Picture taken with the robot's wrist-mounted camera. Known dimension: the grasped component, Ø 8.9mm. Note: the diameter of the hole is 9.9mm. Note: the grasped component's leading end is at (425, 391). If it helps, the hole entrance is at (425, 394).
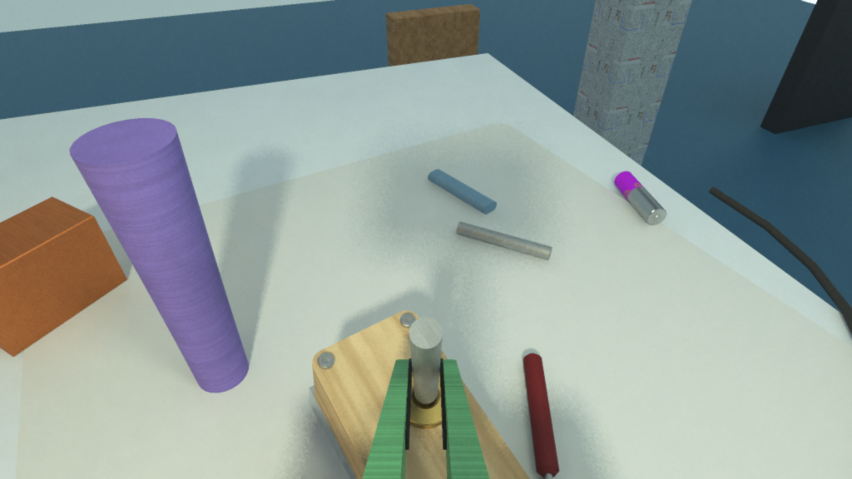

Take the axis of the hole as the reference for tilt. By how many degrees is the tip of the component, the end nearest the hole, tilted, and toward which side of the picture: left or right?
4.7° to the right
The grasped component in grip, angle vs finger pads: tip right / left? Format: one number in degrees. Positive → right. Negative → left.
0.0
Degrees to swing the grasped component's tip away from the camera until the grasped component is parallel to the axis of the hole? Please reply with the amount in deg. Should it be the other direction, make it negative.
-10.1
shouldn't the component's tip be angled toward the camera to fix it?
yes
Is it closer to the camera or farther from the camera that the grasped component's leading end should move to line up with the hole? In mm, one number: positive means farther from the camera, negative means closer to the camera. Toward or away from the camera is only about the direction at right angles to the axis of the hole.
0.2
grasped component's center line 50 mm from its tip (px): (425, 348)
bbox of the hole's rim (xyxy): [412, 382, 438, 407]
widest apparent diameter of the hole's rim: 26 px
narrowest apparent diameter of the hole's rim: 25 px
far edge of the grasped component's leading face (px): (429, 380)
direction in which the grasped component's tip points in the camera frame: [0.00, 0.51, 0.86]
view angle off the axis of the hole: 22.9°
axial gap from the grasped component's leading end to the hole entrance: 2.9 mm
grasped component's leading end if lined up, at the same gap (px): (426, 391)
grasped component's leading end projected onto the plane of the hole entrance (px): (424, 394)
